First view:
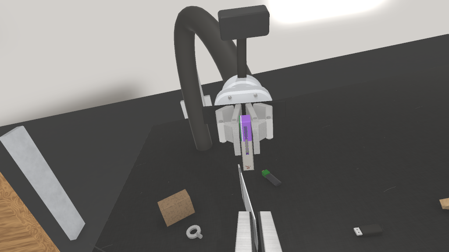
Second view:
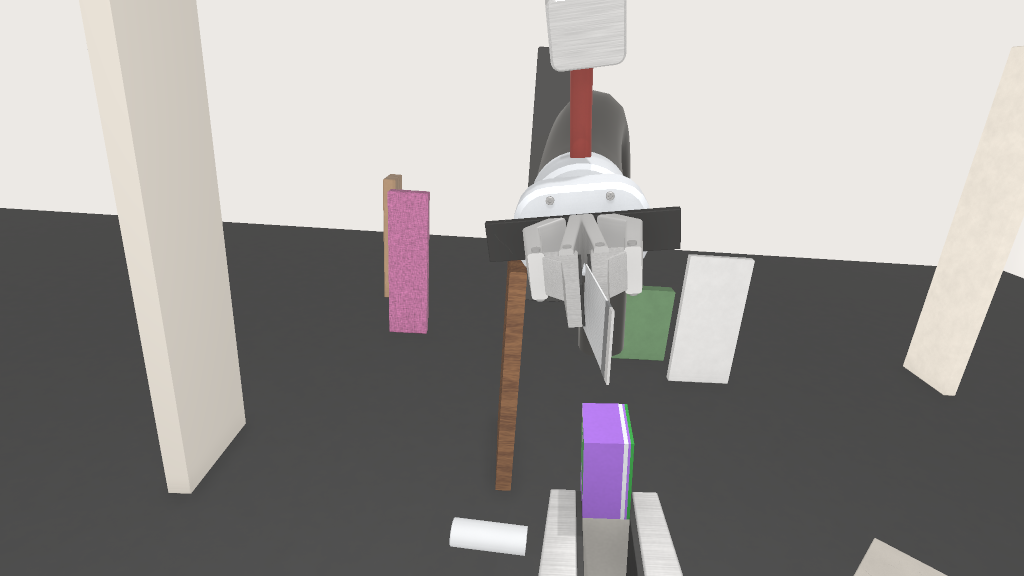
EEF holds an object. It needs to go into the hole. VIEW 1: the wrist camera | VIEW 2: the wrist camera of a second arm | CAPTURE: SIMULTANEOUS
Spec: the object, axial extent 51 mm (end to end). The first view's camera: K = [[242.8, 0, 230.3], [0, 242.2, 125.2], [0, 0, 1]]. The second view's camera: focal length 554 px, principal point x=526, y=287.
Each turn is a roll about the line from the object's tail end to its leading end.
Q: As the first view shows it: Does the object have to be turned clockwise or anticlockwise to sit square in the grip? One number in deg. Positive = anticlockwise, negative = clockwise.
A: -6
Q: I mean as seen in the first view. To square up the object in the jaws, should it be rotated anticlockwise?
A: no
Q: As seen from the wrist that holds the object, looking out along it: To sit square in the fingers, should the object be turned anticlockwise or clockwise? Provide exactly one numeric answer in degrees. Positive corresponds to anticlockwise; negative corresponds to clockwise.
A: -6
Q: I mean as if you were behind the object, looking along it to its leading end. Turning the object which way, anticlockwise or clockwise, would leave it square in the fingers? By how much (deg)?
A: 6° clockwise
